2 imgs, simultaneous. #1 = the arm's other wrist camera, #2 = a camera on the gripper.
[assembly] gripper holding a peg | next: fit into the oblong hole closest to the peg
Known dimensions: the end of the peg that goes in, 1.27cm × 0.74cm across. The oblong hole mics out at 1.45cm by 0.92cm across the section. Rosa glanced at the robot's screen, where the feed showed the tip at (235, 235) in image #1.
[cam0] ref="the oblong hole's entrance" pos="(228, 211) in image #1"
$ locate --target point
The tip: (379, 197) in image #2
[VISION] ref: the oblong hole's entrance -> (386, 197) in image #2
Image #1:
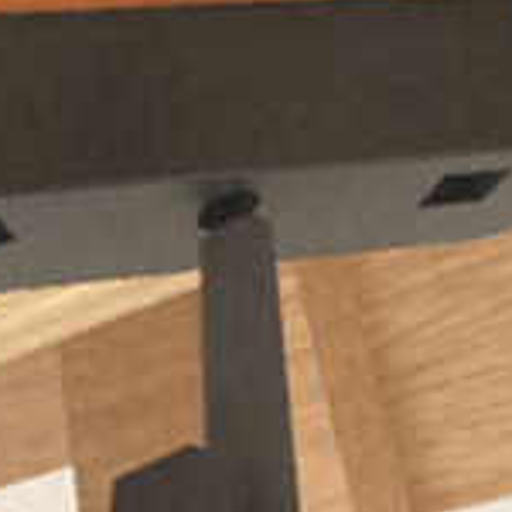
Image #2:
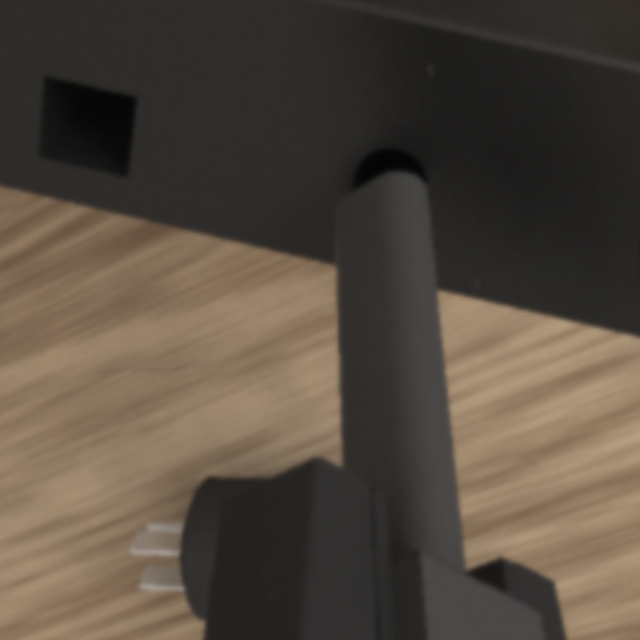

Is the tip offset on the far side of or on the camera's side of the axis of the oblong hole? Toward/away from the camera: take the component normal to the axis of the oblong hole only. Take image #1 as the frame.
far side
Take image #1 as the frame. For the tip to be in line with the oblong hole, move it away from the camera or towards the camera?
towards
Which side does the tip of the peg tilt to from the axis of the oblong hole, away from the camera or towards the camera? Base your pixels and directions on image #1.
away
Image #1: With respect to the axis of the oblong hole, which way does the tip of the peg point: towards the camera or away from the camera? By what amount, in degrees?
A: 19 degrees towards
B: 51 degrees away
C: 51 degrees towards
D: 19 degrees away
D
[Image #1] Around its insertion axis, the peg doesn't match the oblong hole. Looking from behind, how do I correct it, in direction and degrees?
Counter-clockwise by 39°
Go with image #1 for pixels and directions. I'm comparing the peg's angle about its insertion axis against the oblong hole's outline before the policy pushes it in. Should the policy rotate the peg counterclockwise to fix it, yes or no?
Yes.
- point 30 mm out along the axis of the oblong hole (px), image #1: (271, 408)
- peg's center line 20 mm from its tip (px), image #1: (242, 347)
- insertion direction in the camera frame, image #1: [-0.18, -0.86, 0.48]
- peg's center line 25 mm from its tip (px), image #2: (391, 373)
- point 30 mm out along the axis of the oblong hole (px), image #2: (357, 348)
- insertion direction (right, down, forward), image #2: [0.16, -0.42, 0.89]
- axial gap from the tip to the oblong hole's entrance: 3.2 mm
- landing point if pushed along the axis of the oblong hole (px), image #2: (382, 183)
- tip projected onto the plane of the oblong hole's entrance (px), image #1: (231, 216)
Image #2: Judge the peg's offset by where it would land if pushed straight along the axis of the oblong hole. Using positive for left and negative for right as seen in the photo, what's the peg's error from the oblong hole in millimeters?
+0.9 mm
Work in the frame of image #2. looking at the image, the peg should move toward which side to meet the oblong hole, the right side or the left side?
the right side
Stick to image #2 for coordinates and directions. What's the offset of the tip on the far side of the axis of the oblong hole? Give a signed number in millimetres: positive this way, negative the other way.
-1.8
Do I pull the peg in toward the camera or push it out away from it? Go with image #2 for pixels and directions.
Push it out away from the camera, 1.8 mm.
